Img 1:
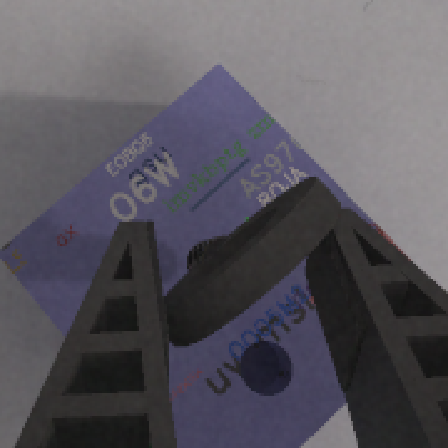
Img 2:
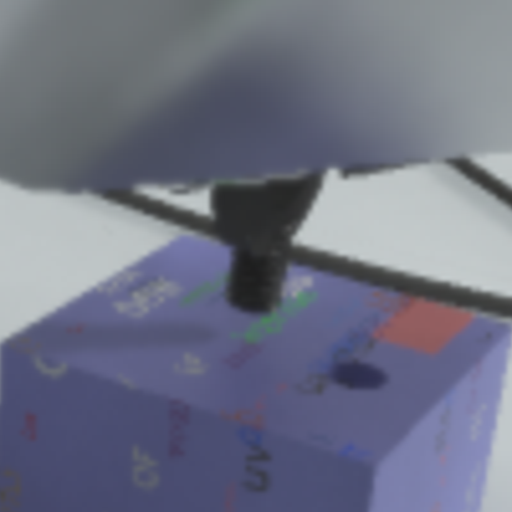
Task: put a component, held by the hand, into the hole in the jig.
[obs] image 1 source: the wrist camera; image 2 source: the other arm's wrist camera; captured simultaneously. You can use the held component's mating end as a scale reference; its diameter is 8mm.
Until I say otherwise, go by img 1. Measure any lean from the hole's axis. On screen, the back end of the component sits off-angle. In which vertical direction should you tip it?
Up
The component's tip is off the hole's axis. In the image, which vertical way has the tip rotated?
Up
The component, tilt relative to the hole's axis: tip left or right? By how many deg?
left, 3°
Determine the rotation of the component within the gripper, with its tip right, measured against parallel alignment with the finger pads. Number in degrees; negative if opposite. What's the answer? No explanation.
-4
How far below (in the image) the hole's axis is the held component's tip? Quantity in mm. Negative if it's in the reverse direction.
-16
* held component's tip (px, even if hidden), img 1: (210, 264)
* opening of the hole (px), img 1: (266, 368)
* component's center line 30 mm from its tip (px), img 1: (259, 259)
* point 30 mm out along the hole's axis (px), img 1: (319, 386)
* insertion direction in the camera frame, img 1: [0.05, 0.25, 0.97]
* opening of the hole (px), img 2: (356, 375)
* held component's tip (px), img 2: (251, 302)
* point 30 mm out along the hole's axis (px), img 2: (388, 155)
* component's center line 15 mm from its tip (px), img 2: (270, 200)
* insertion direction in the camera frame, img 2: [-0.06, 0.90, 0.43]
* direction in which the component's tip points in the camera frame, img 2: [-0.12, 0.89, 0.45]
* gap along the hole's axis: 4 mm
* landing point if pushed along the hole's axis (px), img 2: (248, 329)
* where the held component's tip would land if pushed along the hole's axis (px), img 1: (207, 265)
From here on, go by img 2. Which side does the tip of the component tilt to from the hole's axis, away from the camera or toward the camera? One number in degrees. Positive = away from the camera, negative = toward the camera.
1
